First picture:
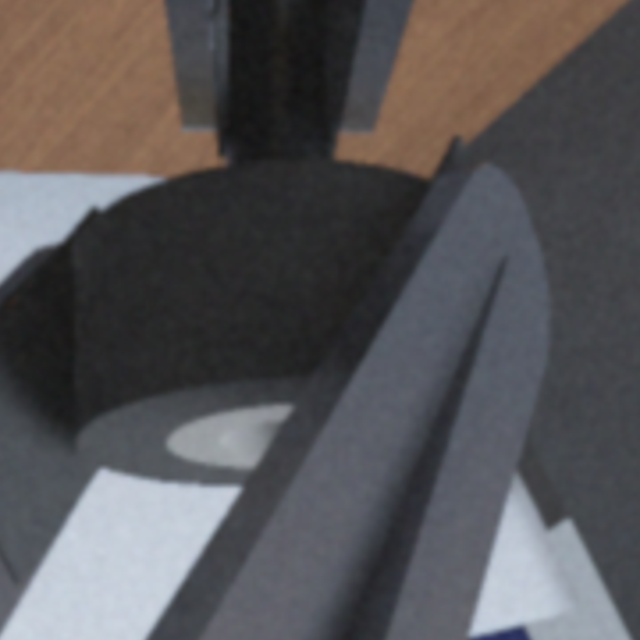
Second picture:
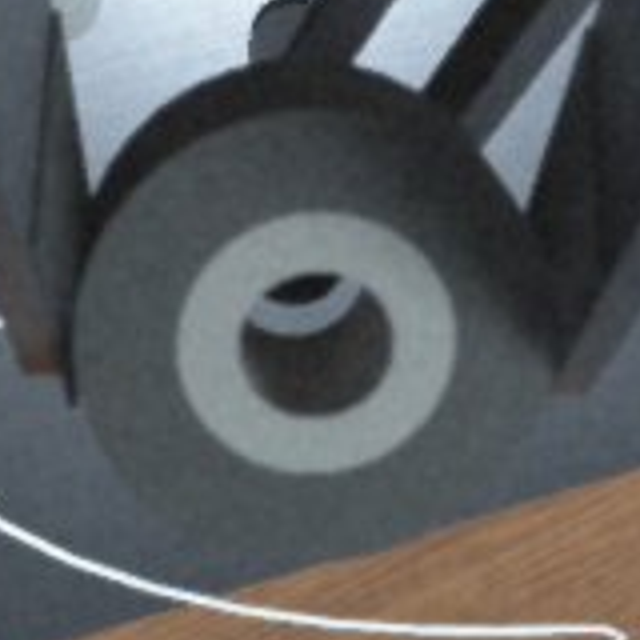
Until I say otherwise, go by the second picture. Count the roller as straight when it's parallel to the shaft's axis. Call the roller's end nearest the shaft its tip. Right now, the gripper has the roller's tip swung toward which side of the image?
Left
